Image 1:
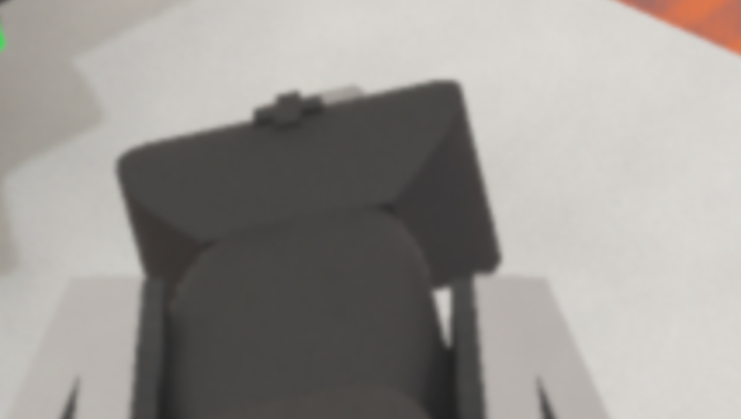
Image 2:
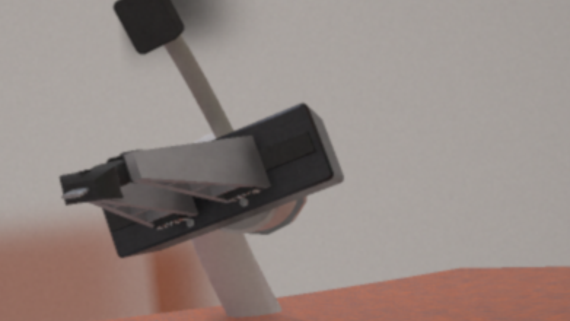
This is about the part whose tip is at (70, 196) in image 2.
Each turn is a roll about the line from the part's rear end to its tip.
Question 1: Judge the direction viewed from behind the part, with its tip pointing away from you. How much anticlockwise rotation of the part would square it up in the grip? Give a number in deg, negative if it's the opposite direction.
-13
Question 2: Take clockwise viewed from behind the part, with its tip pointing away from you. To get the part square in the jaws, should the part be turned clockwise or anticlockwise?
Clockwise
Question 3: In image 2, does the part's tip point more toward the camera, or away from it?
Toward
